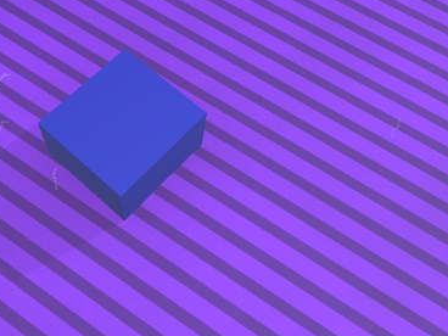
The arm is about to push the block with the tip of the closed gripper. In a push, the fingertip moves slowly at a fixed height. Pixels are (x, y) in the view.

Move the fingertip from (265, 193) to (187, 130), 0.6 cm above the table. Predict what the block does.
It slides, and turns counterclockwise by about 15° (seen from above).
